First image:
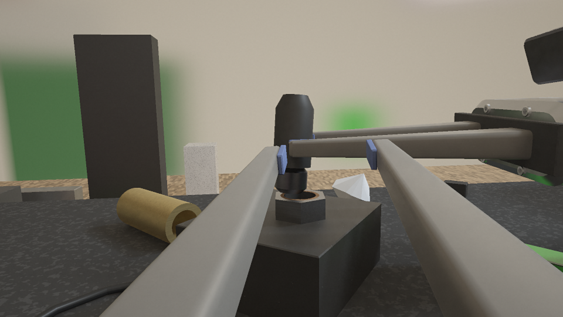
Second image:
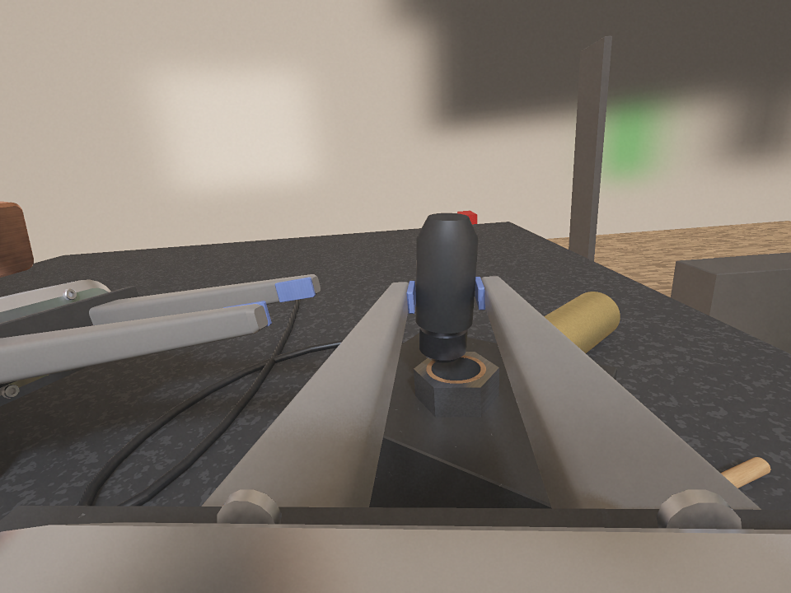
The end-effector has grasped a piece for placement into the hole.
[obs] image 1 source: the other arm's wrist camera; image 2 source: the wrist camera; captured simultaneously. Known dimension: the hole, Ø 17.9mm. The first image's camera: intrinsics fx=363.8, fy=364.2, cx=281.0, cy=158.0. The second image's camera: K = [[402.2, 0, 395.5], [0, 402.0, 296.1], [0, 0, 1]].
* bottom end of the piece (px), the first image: (290, 191)
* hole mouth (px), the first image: (299, 195)
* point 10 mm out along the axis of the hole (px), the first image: (299, 177)
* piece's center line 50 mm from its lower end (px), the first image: (295, 98)
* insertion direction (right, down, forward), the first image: [0.02, 0.99, 0.16]
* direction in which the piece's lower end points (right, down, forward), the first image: [-0.05, 1.00, 0.08]
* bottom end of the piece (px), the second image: (442, 354)
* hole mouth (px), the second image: (455, 368)
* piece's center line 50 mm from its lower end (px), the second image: (447, 221)
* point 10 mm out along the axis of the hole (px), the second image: (455, 343)
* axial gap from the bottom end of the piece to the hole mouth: 3.1 mm
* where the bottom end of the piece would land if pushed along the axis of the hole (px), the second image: (442, 361)
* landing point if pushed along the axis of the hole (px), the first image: (290, 197)
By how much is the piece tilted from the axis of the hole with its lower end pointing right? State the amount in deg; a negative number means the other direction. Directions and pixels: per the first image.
-3.6
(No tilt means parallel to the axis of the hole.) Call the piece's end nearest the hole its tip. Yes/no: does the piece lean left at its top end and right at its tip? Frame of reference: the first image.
no
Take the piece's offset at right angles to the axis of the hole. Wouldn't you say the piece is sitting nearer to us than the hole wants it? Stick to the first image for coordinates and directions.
Yes
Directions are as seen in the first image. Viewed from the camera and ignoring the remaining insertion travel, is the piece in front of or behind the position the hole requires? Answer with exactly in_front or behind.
in_front
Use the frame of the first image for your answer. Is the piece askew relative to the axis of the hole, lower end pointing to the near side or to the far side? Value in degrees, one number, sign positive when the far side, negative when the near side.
-4.2
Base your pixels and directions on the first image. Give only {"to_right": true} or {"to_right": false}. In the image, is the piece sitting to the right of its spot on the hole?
{"to_right": false}
